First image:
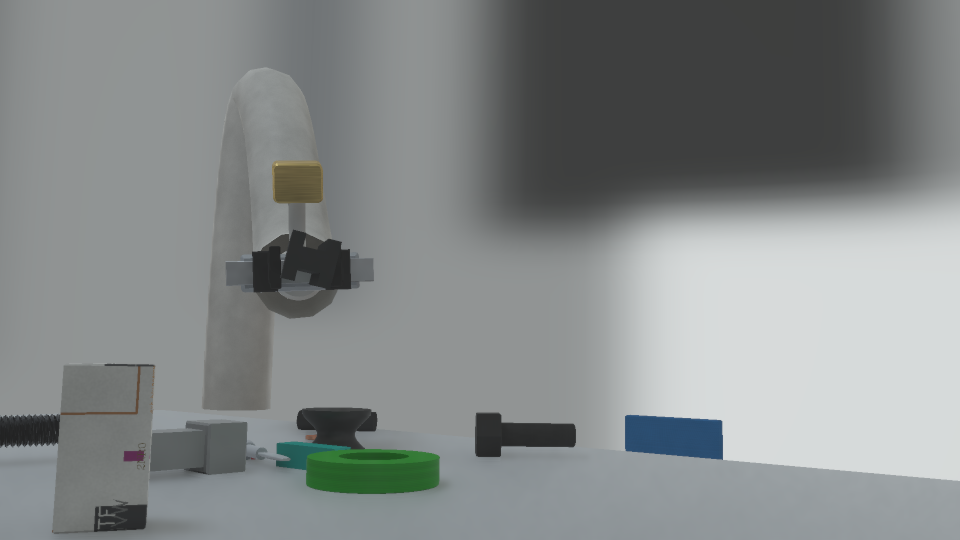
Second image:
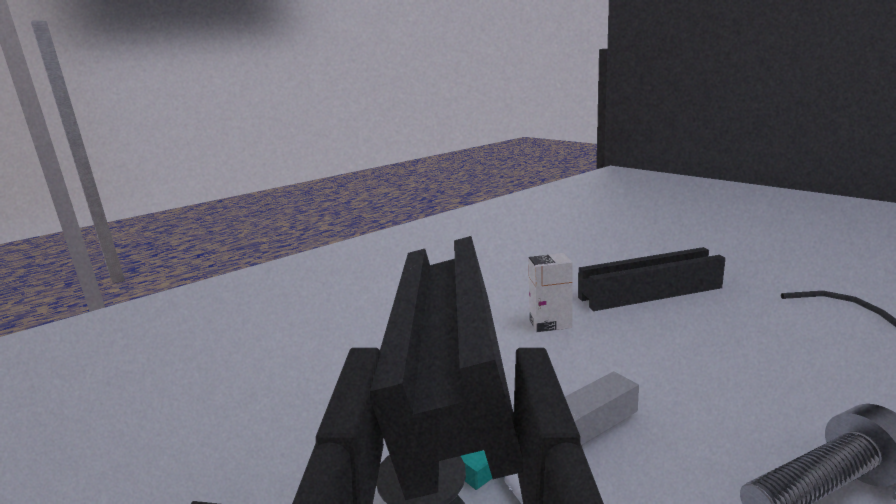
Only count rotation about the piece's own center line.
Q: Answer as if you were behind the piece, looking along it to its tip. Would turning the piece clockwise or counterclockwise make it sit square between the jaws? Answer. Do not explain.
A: Clockwise
